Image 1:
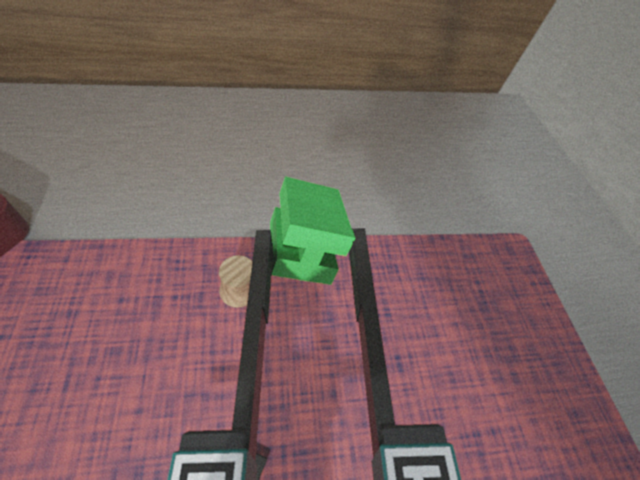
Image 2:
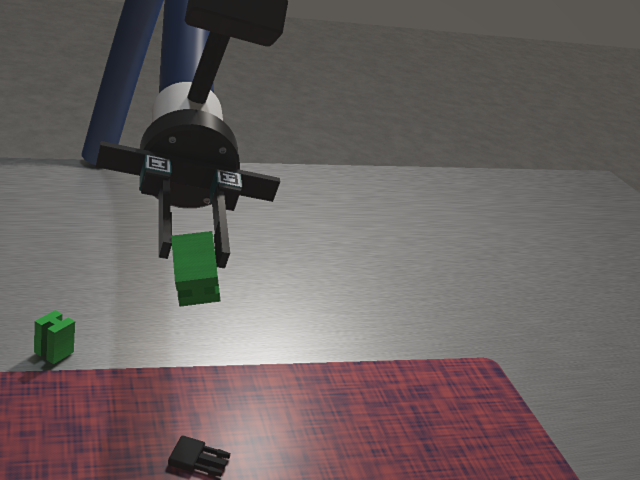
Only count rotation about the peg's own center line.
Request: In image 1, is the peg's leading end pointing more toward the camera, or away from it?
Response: Away
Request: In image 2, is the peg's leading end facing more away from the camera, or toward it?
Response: Toward
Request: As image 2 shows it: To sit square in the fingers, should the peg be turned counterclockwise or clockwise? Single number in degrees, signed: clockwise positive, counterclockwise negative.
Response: 19.4
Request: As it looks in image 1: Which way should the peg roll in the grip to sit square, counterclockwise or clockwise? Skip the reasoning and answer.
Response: Counterclockwise
